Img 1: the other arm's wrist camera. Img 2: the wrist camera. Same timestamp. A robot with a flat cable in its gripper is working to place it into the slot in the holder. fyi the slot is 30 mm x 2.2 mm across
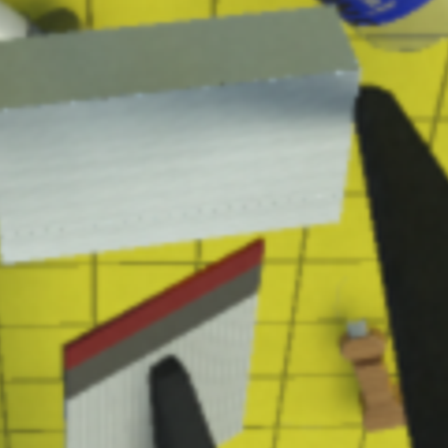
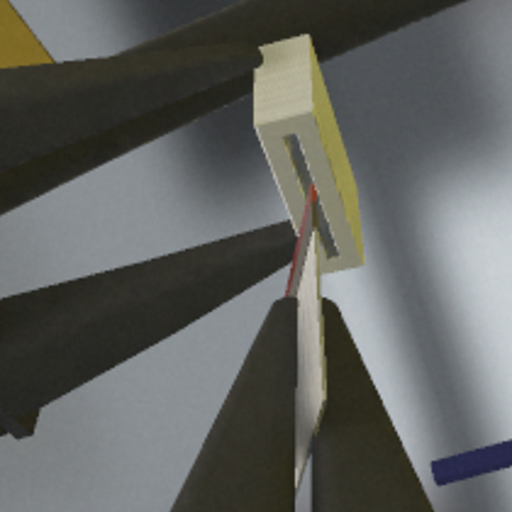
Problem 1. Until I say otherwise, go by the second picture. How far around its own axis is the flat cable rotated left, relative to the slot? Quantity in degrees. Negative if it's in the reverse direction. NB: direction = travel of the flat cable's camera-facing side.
-25
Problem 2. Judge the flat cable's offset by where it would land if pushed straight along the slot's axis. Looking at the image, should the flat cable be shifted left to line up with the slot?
No
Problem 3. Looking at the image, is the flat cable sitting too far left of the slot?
Yes
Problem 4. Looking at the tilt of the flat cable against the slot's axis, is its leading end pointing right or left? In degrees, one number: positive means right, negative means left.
0
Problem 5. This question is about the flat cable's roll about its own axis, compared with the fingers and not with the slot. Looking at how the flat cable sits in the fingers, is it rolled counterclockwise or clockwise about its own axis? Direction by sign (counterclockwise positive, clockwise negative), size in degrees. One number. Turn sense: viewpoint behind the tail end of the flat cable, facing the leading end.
-8
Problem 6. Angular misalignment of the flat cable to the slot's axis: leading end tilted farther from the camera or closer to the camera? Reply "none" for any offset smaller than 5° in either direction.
none
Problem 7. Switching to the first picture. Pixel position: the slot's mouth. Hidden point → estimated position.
[165, 209]
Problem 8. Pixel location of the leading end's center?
[167, 290]
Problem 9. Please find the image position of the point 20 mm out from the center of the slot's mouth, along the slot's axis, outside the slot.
[163, 316]
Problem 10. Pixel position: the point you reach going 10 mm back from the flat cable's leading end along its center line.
[164, 342]
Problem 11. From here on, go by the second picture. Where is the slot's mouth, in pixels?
[313, 201]
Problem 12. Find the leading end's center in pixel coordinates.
[298, 247]
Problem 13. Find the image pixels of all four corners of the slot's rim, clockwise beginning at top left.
[283, 137], [296, 134], [339, 257], [328, 259]
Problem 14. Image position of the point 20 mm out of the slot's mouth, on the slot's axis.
[317, 281]
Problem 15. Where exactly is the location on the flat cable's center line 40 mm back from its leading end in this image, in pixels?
[305, 450]
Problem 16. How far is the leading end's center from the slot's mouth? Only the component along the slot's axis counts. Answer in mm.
11 mm
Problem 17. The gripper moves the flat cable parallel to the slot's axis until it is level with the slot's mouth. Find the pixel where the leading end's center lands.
[297, 205]
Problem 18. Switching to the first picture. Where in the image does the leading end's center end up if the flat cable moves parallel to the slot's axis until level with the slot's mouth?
[168, 230]
